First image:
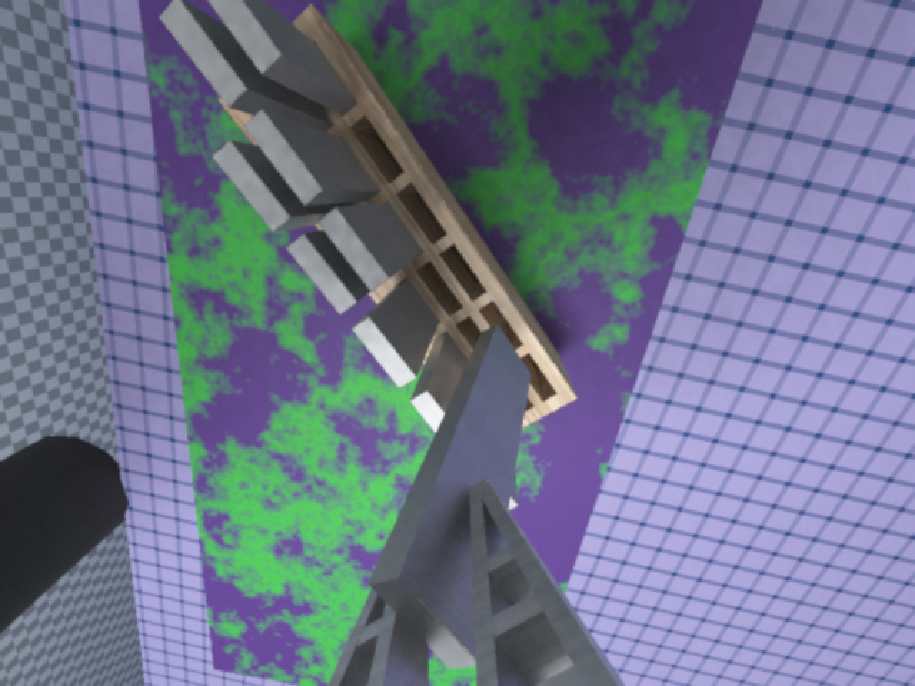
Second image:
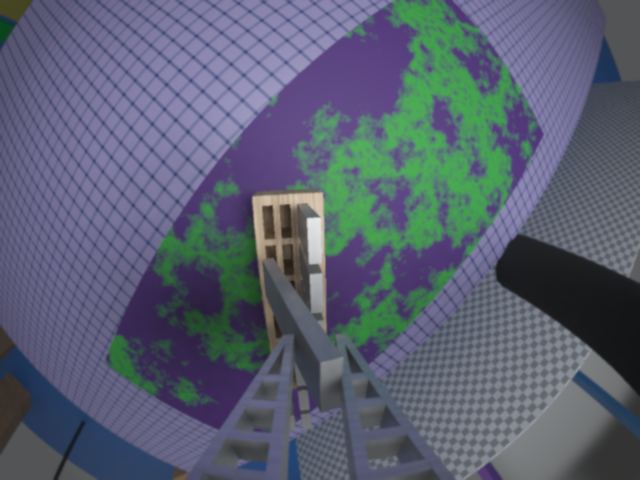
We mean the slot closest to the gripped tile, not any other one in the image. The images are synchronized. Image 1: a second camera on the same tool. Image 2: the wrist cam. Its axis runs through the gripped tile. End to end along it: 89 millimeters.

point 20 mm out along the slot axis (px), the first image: (502, 344)
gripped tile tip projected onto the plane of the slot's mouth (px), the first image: (504, 327)
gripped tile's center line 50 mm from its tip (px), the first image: (476, 453)
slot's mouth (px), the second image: (271, 261)
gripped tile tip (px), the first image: (506, 353)
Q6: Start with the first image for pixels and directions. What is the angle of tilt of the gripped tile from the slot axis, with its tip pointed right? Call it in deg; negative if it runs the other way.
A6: 10
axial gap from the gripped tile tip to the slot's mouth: 2.8 cm
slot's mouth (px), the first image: (501, 327)
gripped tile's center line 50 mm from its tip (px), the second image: (292, 321)
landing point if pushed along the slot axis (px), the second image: (270, 260)
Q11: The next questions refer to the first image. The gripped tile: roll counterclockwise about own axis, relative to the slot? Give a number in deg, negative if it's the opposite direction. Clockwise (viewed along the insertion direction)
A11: -1
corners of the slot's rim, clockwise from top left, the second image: (264, 245), (275, 245), (278, 276), (268, 277)
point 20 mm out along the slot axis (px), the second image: (271, 272)
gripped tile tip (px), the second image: (269, 276)
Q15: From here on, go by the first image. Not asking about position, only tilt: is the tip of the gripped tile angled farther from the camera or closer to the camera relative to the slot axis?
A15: closer
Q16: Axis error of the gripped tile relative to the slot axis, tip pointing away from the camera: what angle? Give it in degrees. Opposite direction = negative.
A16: -6
